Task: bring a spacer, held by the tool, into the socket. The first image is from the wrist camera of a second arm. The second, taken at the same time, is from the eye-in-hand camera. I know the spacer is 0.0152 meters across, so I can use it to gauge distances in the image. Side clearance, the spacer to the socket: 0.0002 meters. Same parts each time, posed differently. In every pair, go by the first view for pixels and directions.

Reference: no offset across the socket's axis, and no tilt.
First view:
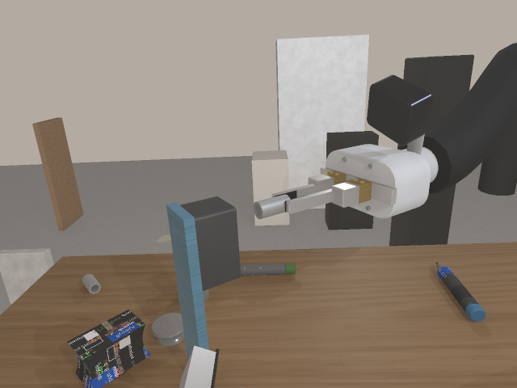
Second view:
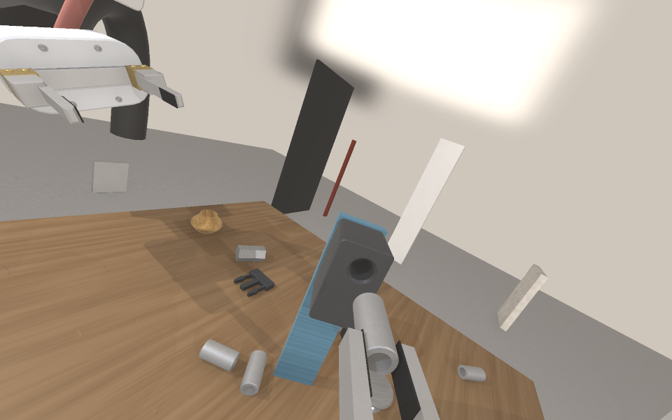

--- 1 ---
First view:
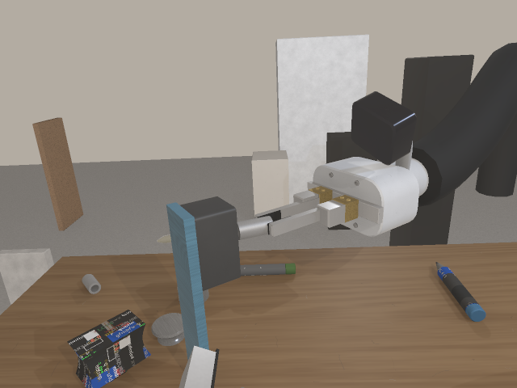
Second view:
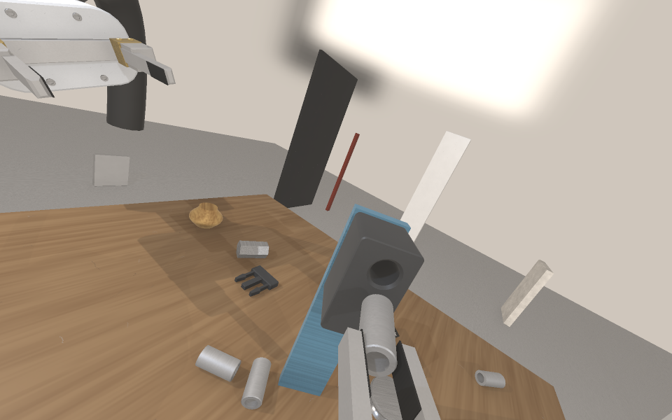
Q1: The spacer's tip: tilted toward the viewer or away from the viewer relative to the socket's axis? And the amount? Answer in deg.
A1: 9 degrees away
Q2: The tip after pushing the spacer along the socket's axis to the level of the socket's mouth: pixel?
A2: (227, 234)

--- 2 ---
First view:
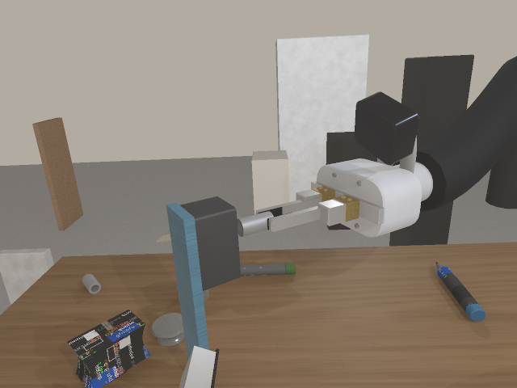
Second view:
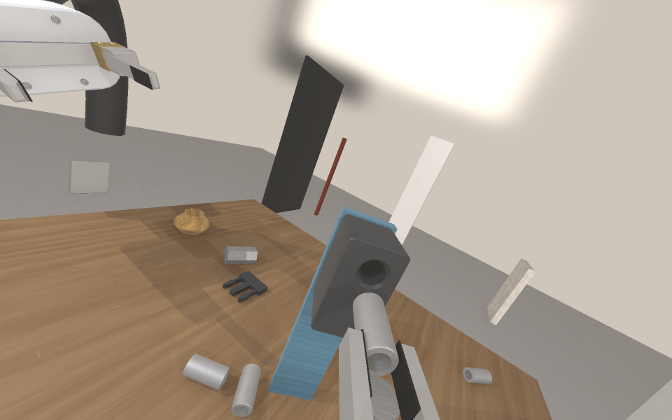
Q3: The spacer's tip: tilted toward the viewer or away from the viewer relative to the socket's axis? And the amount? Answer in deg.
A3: 2 degrees away
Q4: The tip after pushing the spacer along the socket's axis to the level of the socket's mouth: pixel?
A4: (227, 231)

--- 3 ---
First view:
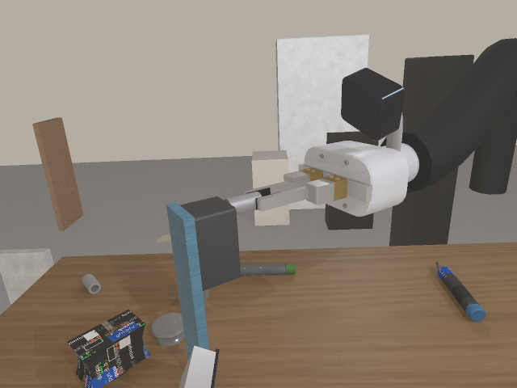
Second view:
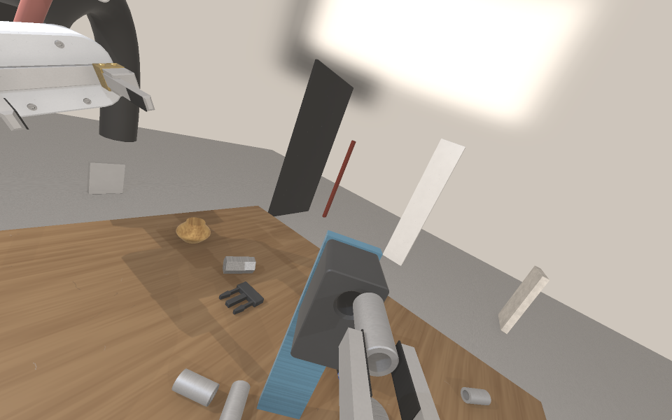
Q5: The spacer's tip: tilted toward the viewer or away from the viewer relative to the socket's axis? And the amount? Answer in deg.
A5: 0 degrees
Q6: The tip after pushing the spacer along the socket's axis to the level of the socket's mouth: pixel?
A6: (222, 209)
